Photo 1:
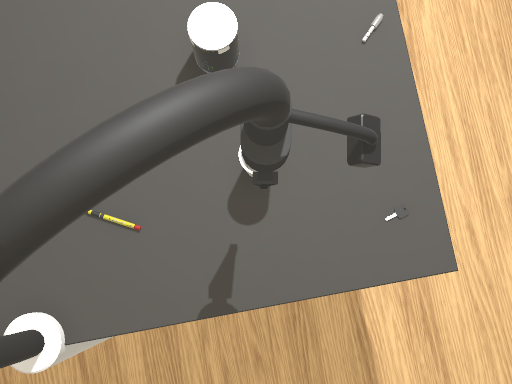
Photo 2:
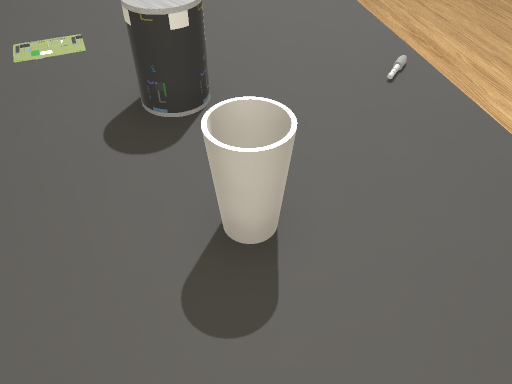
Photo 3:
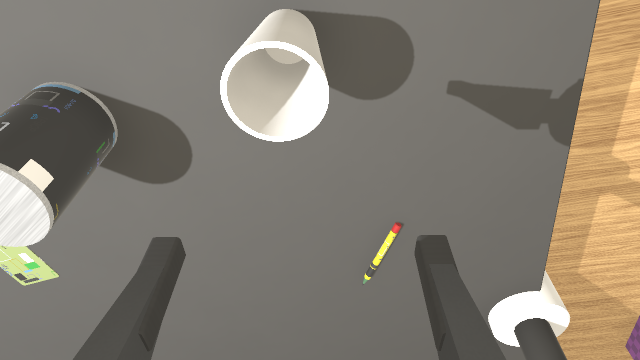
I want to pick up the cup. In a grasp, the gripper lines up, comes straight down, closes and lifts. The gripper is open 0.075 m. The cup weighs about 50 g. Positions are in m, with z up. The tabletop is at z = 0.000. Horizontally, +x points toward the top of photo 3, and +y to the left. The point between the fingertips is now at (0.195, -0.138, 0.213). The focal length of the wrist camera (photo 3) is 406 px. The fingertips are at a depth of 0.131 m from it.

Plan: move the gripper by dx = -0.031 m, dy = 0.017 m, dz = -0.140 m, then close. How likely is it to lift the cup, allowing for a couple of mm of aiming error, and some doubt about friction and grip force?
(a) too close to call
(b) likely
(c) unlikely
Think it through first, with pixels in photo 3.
Open fingertips: (227, 120) and (343, 118)
Their height above the table: 0.073 m
Way in: clear.
The fingers overlap it by 0.022 m from their tips.
They meet a corner or a slope.
That's too steep for friction to hold.
Answer: c
